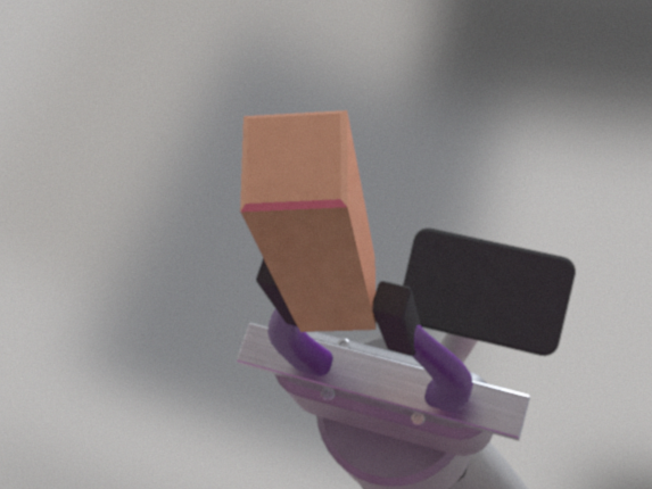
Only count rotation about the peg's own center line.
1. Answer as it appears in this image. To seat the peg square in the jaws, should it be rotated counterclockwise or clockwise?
Clockwise
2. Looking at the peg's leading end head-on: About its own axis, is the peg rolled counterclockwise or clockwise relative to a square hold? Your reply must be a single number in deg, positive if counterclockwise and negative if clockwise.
+17
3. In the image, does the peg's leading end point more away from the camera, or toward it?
Toward
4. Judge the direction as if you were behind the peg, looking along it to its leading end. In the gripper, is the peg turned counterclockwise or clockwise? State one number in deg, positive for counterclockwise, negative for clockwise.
-17
